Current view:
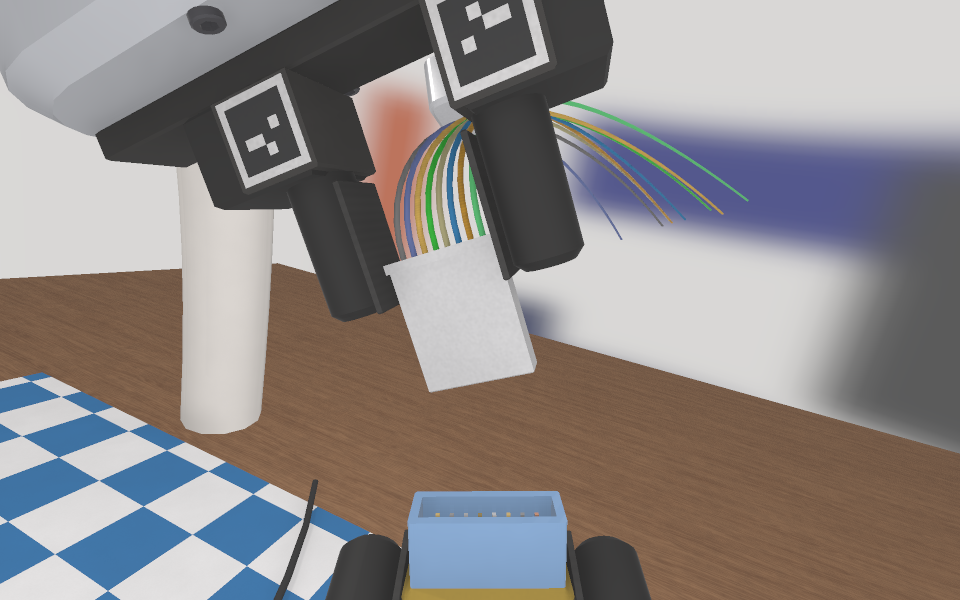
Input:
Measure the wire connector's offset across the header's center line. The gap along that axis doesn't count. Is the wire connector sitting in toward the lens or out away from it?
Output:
out
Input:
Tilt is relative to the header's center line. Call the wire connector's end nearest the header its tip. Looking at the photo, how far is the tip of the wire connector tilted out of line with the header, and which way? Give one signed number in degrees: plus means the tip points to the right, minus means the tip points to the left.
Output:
16.3°
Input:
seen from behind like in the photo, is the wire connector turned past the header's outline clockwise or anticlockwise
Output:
clockwise
